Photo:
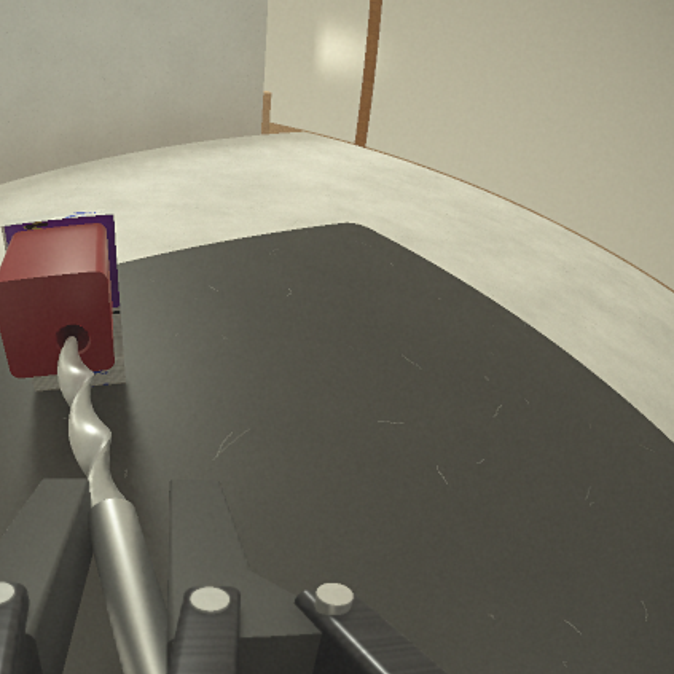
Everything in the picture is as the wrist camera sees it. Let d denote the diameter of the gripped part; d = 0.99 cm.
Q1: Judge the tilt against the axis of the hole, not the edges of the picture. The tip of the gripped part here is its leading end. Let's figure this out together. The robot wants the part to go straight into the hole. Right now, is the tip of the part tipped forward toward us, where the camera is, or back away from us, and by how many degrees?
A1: Back away from us, 4 degrees.
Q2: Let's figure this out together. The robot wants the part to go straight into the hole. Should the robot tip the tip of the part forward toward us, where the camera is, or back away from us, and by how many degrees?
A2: Forward toward us, 4 degrees.
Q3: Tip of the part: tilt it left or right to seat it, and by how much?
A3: Right by 9°
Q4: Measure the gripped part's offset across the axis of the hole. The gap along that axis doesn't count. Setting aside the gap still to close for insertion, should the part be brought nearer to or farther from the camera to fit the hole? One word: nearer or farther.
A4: farther
